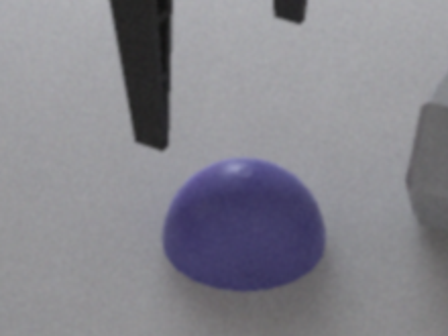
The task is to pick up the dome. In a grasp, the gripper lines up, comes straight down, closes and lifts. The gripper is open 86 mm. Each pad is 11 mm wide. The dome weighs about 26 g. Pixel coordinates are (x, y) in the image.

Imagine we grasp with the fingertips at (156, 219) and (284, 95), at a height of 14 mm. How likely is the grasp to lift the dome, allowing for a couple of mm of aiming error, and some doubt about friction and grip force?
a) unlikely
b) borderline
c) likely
a
